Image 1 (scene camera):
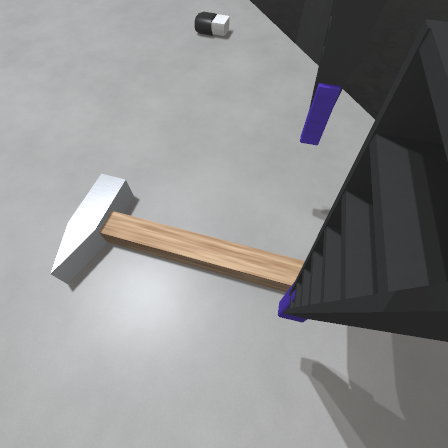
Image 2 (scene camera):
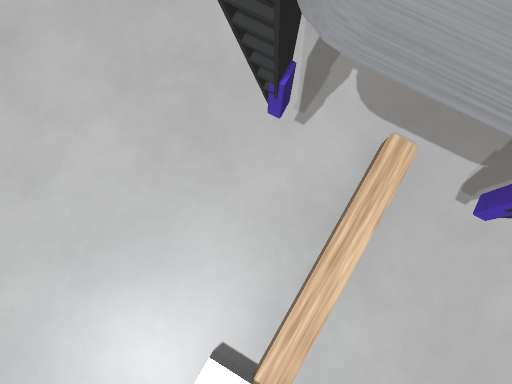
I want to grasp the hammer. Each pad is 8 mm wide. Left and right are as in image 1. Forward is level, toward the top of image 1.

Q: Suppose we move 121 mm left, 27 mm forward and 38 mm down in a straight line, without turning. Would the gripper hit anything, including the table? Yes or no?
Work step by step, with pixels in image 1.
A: Path of the gripper's tip: (301, 209) to (106, 206)
Height above the table: 62 mm to 25 mm
Nothing is in the way.
Answer: No
